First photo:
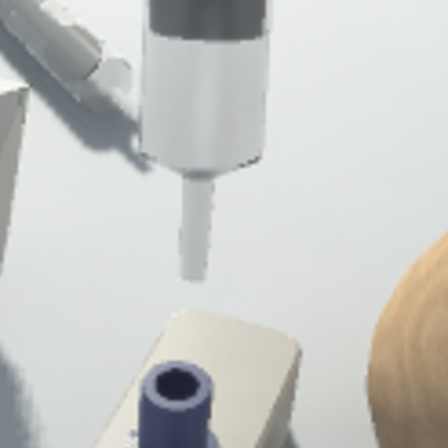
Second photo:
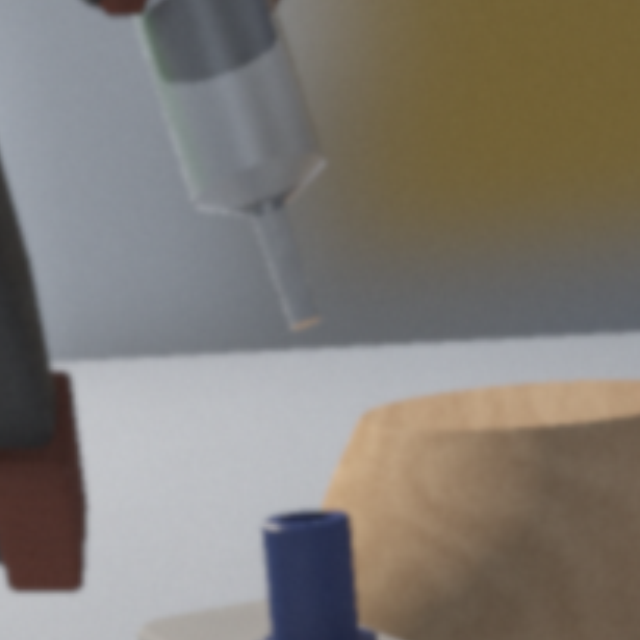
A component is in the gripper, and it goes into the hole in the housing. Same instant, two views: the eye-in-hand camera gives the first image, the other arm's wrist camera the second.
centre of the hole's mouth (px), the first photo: [176, 384]
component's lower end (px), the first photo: [192, 277]
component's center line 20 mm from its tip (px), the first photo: [201, 122]
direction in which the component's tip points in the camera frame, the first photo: [-0.03, 0.99, 0.14]
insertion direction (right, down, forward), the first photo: [-0.01, 0.89, 0.46]
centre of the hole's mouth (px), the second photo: [305, 517]
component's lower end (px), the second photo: [305, 324]
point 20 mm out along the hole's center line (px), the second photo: [290, 337]
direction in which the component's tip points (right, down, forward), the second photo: [0.31, 0.95, -0.04]
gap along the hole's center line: 21.3 mm
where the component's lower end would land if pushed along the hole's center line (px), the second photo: [321, 516]
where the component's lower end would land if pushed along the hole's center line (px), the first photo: [184, 392]

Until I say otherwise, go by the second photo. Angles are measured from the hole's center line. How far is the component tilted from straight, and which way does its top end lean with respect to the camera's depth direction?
14.8 degrees, top end away from the camera

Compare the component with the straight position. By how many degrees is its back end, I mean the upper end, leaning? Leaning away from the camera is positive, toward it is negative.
+14.8°

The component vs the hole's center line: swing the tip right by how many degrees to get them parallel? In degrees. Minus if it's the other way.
-13.3

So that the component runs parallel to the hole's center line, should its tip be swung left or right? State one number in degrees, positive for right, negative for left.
-13.3

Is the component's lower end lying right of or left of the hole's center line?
right

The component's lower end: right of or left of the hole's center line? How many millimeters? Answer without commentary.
1.7 mm right

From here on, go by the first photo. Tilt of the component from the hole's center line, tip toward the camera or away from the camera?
toward

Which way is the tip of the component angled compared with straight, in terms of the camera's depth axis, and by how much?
Toward the camera, 19.8°

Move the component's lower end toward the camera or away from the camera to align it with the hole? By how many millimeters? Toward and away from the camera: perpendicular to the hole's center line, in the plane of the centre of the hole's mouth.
1.4 mm away

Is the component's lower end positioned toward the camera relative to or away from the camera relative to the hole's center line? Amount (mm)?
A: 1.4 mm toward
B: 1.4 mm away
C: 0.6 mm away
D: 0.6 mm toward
A
